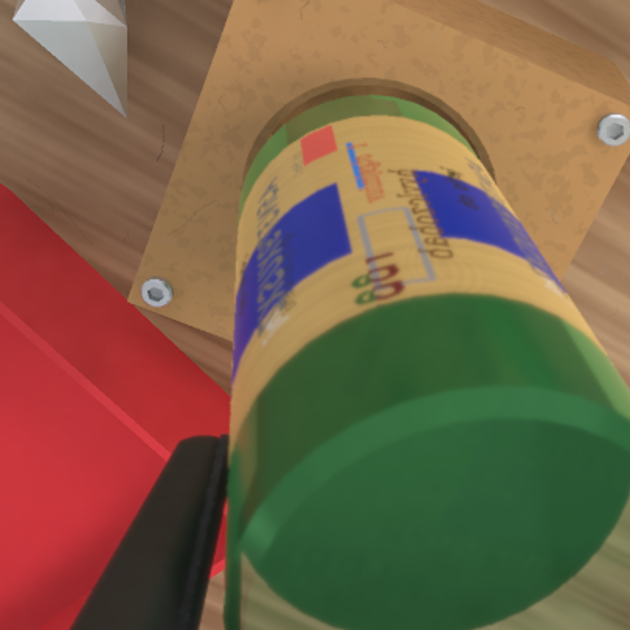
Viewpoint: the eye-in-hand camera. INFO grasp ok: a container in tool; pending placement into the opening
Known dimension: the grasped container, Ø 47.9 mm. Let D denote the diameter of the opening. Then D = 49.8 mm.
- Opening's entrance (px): [369, 203]
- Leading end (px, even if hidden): [365, 213]
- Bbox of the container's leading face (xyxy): [249, 102, 476, 314]
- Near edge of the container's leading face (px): [386, 104]
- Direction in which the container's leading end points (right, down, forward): [-0.16, -0.37, 0.91]
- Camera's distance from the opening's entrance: 20.4 cm
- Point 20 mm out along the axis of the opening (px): [361, 241]
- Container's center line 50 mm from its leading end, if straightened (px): [339, 343]
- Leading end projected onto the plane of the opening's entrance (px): [371, 184]
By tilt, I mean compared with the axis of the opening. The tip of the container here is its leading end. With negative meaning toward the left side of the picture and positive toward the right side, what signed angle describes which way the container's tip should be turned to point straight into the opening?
+10°
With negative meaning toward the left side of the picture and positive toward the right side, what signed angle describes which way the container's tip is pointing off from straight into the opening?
-10°
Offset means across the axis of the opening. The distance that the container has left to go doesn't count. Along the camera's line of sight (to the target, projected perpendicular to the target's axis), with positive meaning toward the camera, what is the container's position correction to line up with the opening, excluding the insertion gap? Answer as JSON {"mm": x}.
{"mm": -4.3}
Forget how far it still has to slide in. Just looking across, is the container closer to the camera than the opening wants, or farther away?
closer
